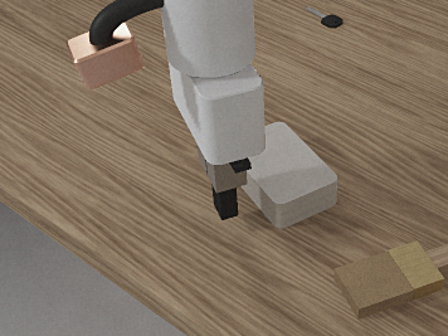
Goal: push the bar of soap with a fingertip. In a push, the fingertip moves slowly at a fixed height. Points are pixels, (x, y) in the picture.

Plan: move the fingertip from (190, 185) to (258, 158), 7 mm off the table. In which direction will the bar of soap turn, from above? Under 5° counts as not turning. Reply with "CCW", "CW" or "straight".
CW
